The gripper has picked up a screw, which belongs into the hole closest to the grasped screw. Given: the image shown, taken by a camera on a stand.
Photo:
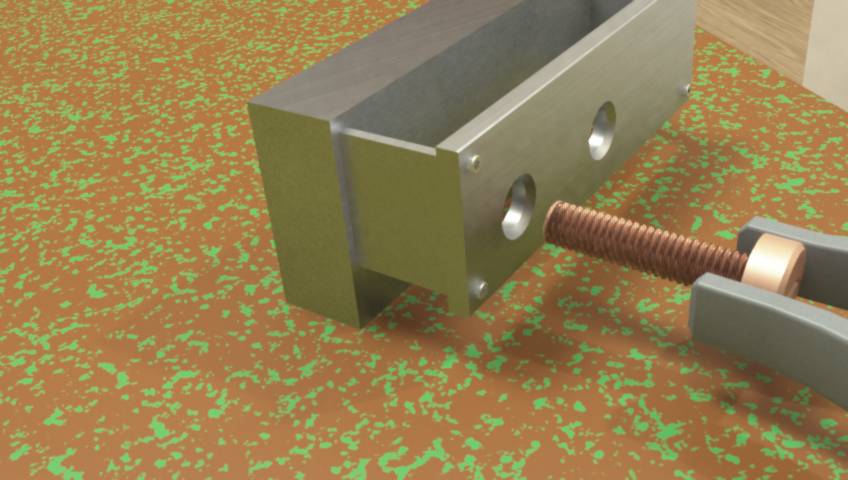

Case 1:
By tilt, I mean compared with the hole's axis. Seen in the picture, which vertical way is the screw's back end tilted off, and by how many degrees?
Down, 2°

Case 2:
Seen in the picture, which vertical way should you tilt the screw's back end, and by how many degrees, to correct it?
Up, 2°

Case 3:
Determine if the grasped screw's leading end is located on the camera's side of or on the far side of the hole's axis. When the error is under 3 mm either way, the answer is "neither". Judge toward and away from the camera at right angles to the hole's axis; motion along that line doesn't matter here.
Far side

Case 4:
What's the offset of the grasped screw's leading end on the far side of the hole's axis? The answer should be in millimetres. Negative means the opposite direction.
9

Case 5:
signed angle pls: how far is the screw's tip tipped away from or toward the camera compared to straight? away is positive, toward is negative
-2°

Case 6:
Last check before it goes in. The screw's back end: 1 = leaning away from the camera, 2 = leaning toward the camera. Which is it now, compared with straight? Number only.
1

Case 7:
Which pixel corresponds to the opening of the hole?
(519, 206)

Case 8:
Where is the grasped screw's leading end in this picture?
(552, 221)

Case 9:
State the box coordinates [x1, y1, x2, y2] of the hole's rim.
[506, 181, 532, 231]

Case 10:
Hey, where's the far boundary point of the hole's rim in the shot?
(530, 209)

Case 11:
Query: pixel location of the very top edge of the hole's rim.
(526, 181)

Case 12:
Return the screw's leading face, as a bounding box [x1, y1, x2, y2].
[542, 200, 562, 242]

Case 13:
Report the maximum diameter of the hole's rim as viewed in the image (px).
52

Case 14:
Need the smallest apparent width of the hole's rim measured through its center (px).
23

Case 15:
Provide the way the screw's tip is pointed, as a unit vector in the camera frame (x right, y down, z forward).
[-0.83, -0.28, 0.49]

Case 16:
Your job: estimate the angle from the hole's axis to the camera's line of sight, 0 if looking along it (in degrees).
64

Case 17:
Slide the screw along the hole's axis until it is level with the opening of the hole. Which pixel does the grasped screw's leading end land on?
(532, 216)

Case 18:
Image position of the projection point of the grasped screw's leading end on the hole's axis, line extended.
(540, 212)

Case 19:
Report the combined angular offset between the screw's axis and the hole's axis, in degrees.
2
